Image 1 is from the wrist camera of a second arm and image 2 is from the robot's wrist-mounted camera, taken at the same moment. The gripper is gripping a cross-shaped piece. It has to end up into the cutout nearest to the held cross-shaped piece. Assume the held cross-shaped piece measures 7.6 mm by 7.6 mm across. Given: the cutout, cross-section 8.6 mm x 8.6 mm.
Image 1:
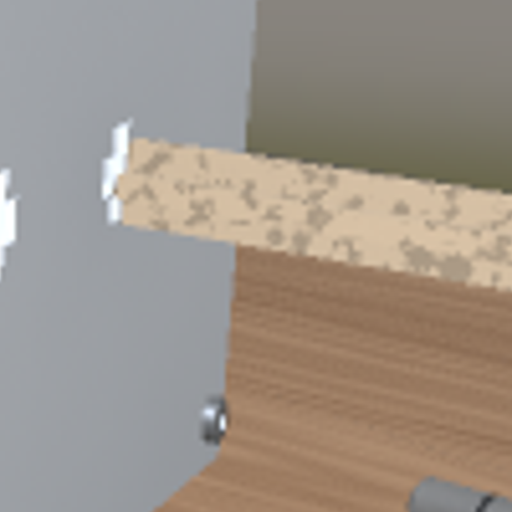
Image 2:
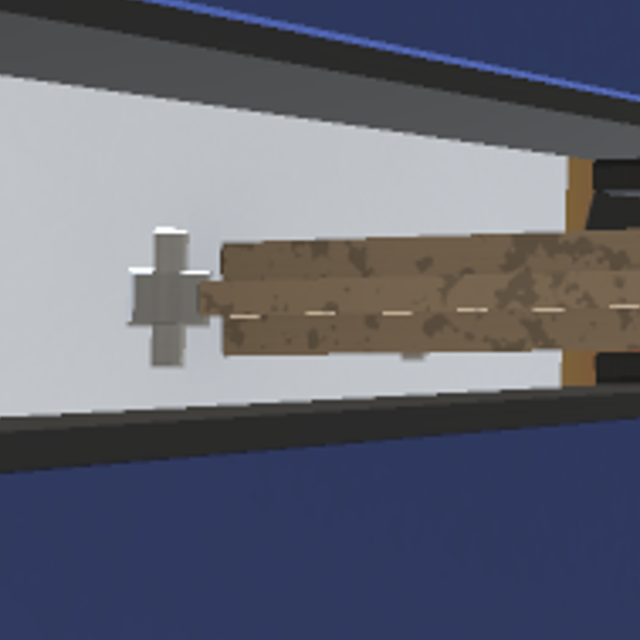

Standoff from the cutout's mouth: 0.18 cm

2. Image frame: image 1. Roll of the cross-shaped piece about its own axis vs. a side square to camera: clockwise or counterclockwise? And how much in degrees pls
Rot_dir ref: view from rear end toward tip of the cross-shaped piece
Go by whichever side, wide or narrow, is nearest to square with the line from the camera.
Hard to tell from this view: somewhere between 0.0 degrees and 29.0 degrees counterclockwise. I'd look again from closer, or from another side.
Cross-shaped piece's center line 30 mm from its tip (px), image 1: (474, 236)
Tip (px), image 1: (125, 180)

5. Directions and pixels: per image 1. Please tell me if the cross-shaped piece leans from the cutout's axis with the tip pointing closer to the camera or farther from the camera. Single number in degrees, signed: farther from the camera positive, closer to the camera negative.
-0.6

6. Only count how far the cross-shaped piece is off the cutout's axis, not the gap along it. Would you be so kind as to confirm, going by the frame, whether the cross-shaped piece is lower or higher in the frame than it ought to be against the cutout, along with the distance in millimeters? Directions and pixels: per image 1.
Lower, 0.6 mm

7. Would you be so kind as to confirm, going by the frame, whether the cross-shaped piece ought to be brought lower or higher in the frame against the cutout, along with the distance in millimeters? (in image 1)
Higher, 0.6 mm

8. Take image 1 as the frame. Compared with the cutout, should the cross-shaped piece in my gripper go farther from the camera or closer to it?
It should go farther from the camera.
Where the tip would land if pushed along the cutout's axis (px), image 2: (203, 299)

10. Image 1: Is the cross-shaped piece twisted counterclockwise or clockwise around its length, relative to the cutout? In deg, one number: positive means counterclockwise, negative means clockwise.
0.0
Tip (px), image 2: (227, 299)
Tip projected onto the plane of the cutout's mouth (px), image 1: (106, 178)

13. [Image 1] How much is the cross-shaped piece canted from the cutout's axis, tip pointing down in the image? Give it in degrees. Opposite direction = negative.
-2.6

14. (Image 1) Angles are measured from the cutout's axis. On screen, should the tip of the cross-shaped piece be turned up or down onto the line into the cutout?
down
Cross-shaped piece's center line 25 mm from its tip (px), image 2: (566, 291)
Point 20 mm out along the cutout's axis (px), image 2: (442, 306)
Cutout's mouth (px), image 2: (170, 298)
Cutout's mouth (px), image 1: (119, 172)

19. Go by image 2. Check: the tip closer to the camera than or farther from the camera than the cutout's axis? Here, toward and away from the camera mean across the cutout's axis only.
Farther
